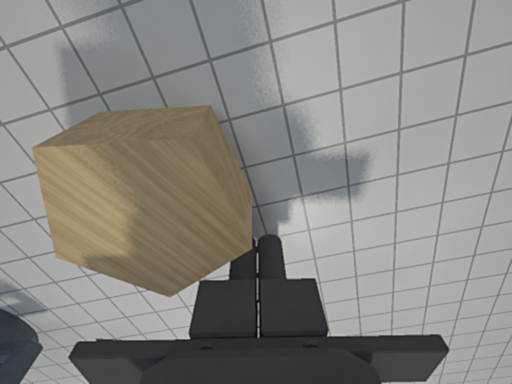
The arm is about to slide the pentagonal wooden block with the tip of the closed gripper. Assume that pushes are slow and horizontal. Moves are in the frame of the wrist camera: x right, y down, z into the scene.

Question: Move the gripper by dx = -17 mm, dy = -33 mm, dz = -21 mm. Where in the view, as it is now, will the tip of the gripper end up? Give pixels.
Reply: (222, 188)

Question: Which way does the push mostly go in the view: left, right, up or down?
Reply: up

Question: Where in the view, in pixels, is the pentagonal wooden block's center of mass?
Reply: (160, 198)

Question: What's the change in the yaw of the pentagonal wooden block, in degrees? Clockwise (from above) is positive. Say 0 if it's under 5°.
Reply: -12
